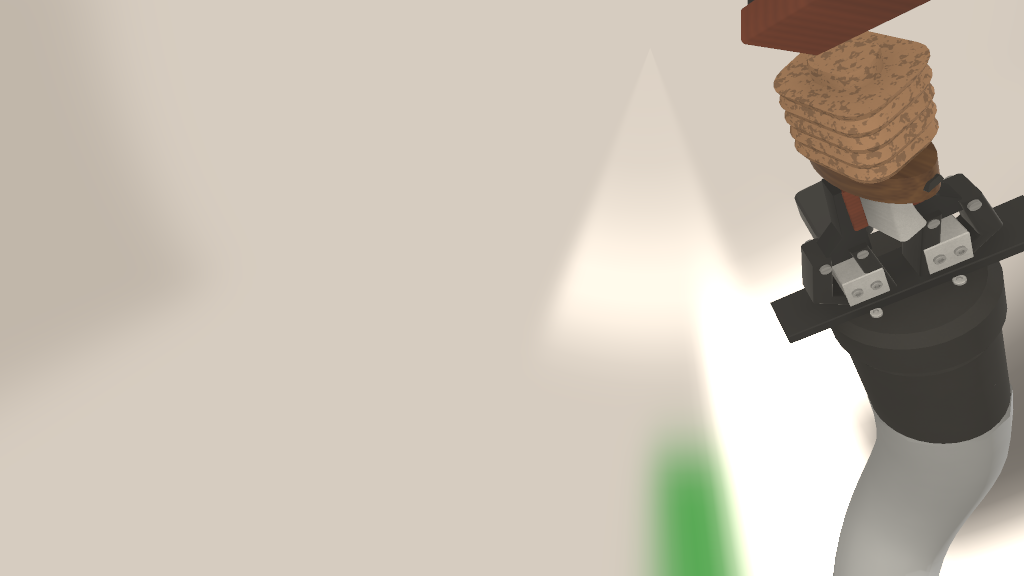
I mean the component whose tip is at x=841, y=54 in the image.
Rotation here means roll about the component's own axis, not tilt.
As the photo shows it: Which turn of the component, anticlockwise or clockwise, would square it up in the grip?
clockwise
